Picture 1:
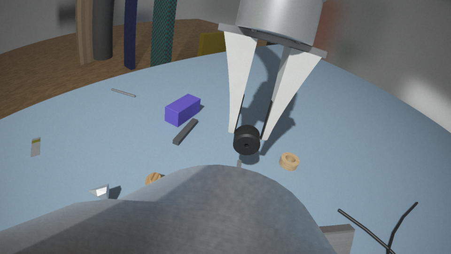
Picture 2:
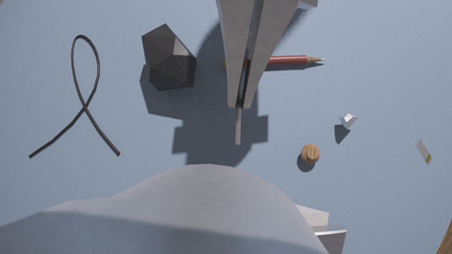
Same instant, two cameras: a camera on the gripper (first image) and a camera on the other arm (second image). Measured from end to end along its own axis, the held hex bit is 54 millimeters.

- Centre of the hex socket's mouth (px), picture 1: (246, 145)
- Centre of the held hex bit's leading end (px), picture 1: (239, 161)
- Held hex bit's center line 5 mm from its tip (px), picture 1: (239, 165)
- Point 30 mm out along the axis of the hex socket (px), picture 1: (245, 170)
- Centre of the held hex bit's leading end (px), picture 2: (237, 145)
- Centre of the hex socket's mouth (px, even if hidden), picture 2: (229, 171)
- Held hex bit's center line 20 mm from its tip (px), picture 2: (238, 118)
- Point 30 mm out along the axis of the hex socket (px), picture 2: (231, 130)
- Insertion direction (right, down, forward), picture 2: [-0.04, 0.98, -0.20]
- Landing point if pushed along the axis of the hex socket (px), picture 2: (236, 171)
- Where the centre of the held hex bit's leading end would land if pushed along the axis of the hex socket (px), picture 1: (240, 145)

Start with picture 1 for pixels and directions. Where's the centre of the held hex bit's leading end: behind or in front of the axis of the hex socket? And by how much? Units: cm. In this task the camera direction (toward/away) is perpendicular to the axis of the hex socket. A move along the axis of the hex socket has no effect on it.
Behind, 0.07 cm

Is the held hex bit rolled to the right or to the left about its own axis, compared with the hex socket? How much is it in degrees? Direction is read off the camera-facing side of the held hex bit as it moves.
Unclear from this view: probably between 48.0° left and 15.0° right. I'd look again from closer, or from another side.

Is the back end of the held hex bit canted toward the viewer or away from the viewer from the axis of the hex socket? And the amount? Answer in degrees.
Unclear from this view: somewhere between 24.0° toward and 15.0° away. A closer look or another angle would help.
